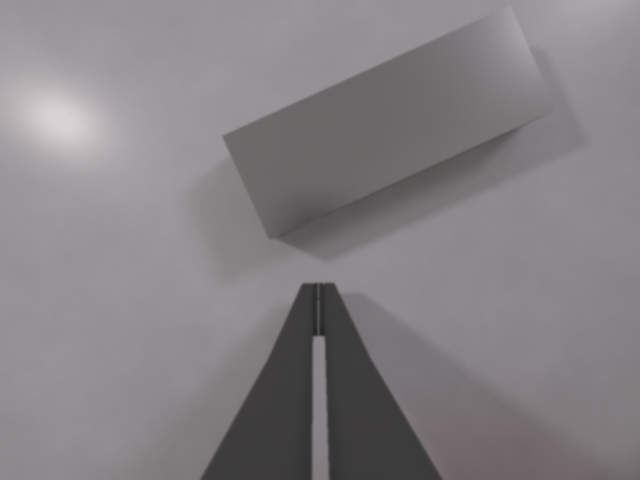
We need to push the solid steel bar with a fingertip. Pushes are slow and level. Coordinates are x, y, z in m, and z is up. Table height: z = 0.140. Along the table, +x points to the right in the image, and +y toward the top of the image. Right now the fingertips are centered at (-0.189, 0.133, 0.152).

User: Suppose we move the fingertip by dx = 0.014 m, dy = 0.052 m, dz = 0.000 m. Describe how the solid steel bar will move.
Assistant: It slides, and turns clockwise by about 15° (seen from above).
